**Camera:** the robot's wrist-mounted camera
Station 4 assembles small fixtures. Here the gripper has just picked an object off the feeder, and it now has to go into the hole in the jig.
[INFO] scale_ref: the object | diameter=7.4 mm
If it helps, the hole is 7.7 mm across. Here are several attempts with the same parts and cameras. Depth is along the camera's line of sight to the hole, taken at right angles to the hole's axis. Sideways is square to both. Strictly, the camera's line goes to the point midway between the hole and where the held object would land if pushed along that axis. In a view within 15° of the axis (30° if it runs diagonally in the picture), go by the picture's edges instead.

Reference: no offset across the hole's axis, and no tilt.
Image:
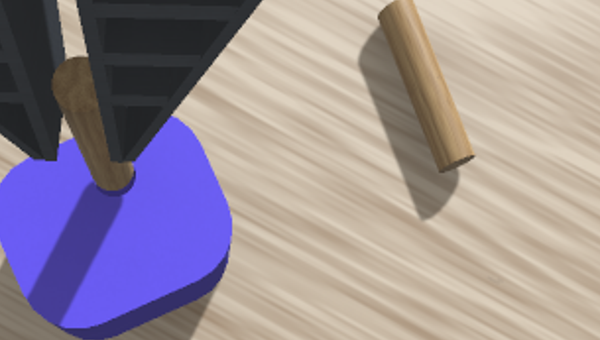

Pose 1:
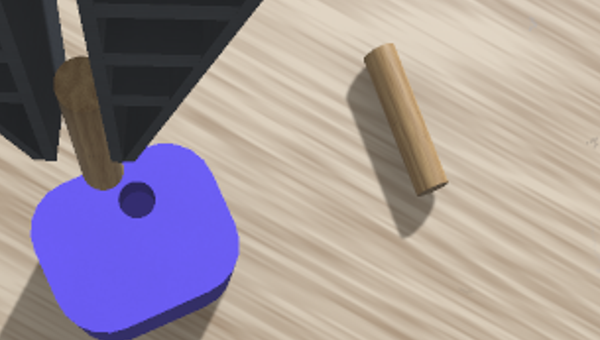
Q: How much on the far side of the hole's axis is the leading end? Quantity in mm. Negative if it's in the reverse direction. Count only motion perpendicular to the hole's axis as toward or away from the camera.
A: -0.2
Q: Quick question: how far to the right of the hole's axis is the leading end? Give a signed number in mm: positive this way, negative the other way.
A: -4.7
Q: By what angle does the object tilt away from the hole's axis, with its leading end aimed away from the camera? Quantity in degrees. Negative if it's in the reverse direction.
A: 1

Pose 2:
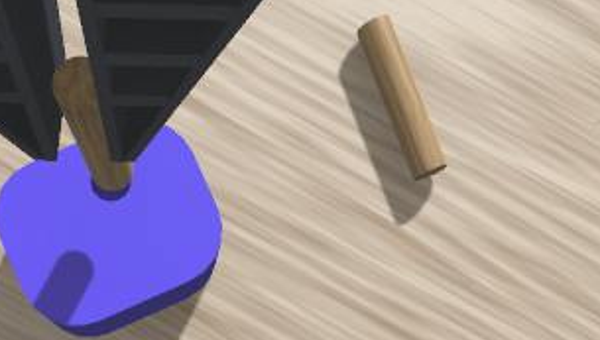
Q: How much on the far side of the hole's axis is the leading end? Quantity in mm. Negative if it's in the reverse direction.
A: -1.7
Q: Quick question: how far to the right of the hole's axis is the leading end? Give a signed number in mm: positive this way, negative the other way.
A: 0.8
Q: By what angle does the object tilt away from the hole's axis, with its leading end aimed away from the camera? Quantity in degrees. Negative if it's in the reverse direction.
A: -1

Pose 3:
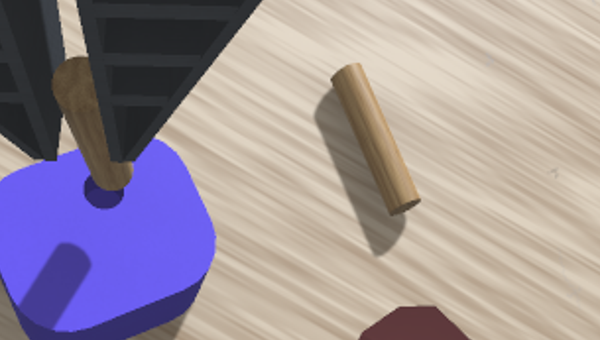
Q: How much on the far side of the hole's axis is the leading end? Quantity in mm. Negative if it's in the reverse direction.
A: -0.5
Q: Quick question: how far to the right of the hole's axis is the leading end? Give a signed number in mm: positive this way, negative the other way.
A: 1.3
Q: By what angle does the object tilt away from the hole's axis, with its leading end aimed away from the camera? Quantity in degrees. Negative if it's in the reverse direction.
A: 9

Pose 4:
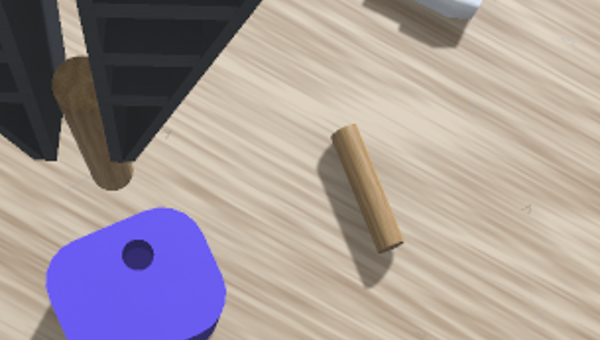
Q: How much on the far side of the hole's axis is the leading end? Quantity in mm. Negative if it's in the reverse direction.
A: 1.8
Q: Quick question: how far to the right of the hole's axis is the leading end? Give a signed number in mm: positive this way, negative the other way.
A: -2.8
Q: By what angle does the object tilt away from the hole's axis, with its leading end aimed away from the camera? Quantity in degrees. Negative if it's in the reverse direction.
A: 3
